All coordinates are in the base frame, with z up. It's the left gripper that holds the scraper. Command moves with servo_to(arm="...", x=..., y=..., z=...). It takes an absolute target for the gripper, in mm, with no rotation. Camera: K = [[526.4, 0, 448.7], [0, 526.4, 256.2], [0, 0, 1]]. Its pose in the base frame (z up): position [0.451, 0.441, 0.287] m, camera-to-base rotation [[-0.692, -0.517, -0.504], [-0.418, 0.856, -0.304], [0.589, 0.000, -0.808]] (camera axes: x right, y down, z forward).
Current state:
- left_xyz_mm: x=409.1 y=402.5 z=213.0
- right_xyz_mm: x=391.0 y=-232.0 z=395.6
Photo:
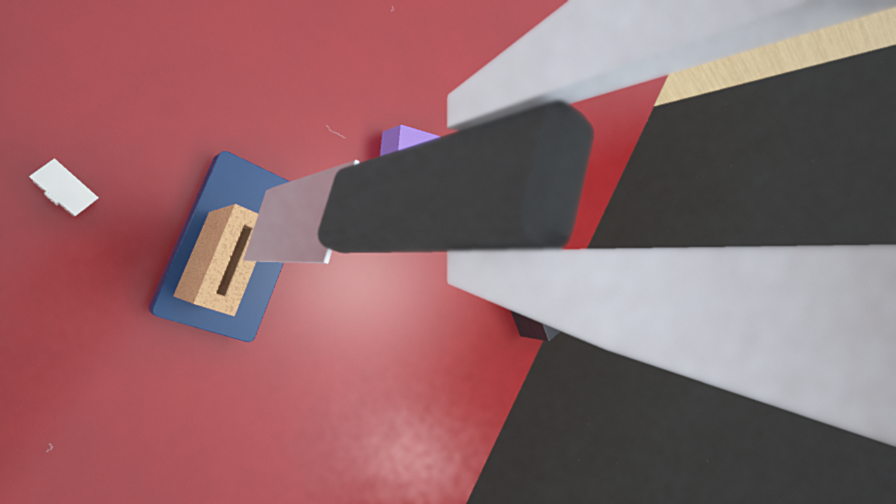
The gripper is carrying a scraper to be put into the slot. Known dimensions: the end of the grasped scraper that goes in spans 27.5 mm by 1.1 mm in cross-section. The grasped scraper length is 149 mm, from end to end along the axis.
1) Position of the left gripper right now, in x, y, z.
x=409.1 y=402.5 z=213.0
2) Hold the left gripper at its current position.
servo_to(arm="left", x=409.1, y=402.5, z=213.0)
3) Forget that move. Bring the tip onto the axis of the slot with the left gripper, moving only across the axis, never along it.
servo_to(arm="left", x=402.8, y=413.8, z=213.0)
